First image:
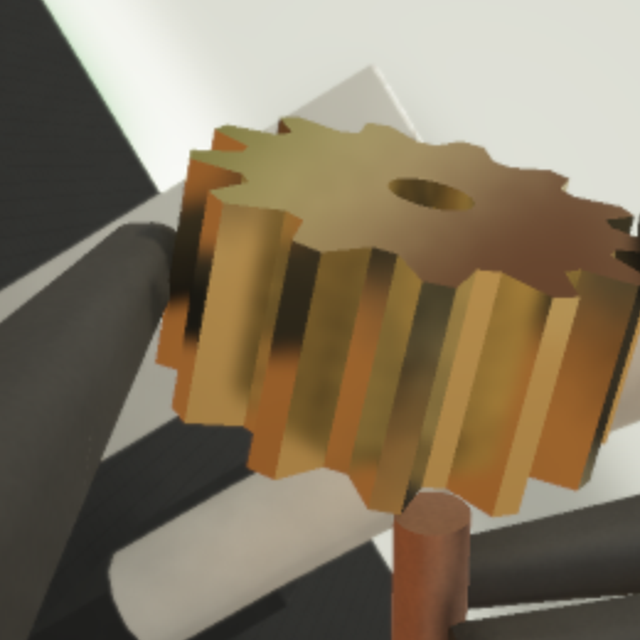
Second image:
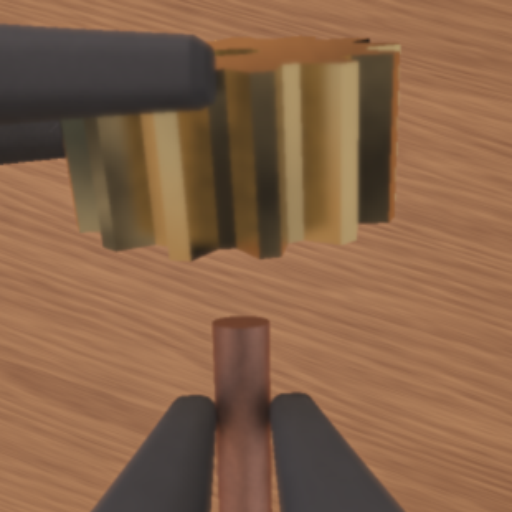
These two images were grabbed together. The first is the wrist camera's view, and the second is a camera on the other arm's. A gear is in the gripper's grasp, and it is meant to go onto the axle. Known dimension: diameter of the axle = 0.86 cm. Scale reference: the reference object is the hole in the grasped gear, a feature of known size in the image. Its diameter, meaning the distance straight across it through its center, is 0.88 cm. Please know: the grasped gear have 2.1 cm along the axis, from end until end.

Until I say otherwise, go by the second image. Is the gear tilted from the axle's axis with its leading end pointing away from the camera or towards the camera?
away

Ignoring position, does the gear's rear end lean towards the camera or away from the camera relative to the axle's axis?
towards

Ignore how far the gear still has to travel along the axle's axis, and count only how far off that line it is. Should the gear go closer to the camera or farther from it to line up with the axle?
Closer

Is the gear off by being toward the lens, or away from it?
Away from the lens, 5 mm.

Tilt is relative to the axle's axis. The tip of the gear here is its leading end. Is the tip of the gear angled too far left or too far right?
Too far right

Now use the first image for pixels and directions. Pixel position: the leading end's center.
(386, 385)

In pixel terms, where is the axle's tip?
(432, 512)

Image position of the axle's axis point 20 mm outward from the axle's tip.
(437, 347)

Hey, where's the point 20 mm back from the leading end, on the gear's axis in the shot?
(428, 207)

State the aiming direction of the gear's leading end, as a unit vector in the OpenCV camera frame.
[-0.23, 0.92, 0.31]

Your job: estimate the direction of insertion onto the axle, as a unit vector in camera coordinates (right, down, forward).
[-0.04, 0.94, 0.33]

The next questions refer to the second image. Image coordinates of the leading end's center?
(238, 208)

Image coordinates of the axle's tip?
(240, 321)

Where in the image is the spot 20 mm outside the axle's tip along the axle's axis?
(237, 182)

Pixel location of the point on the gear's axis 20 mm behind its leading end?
(228, 63)

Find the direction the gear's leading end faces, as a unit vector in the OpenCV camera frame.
[0.04, 0.87, 0.48]

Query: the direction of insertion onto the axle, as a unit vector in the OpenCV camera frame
[0.01, 0.95, 0.31]

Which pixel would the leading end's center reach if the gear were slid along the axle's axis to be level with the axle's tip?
(240, 314)

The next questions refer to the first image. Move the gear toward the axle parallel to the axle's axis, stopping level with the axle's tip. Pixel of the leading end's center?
(384, 518)
